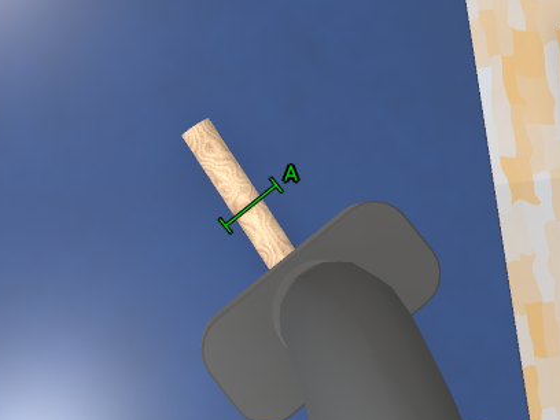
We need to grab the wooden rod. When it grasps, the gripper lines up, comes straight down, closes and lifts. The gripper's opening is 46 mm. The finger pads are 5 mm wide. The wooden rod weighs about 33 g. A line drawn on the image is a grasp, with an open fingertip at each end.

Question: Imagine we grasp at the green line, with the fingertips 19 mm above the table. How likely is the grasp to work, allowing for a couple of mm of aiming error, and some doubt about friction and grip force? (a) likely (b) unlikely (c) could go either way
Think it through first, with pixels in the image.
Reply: Open fingertips: (225, 225) and (276, 185)
Way in: clear.
The fingers overlap it by 4 mm from their tips.
They meet a corner or a slope.
That's too steep for friction to hold.
Answer: b
